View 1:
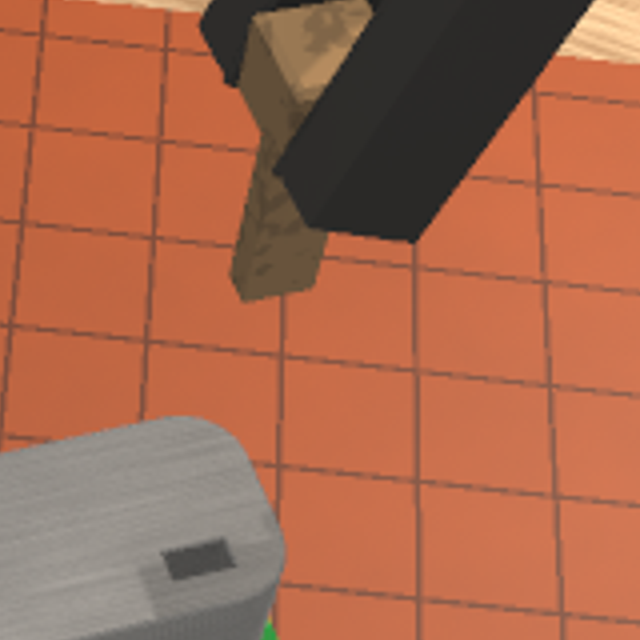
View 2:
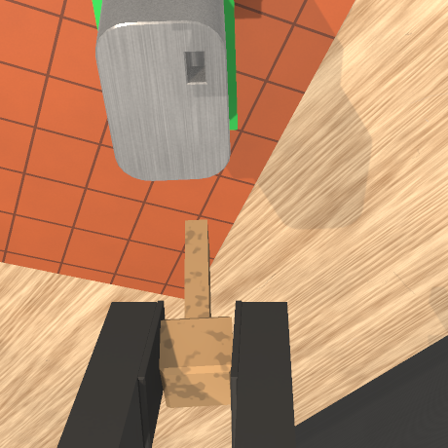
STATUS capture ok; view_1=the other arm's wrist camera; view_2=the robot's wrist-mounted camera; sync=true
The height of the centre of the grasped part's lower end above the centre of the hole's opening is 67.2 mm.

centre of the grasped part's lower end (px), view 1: (271, 281)
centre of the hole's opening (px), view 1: (198, 559)
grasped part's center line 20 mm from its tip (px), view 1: (298, 175)
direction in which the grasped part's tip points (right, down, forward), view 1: [-0.08, 0.49, 0.87]
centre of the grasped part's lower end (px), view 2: (197, 235)
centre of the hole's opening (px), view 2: (195, 68)
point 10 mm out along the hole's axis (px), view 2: (195, 88)
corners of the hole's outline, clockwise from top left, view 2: (185, 53), (203, 52), (205, 82), (187, 83)
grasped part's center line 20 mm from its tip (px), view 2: (198, 302)
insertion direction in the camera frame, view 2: [-0.06, -0.75, 0.65]
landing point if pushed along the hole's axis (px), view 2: (196, 68)
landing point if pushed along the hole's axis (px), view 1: (199, 559)
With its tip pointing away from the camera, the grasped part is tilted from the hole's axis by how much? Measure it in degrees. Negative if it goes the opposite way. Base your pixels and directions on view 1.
0
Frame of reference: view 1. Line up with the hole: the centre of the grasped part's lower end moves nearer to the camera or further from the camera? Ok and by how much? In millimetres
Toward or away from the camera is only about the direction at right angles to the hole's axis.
further, 0.1 mm
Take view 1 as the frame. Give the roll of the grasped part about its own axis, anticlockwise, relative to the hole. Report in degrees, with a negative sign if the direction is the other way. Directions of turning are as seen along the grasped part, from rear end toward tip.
0
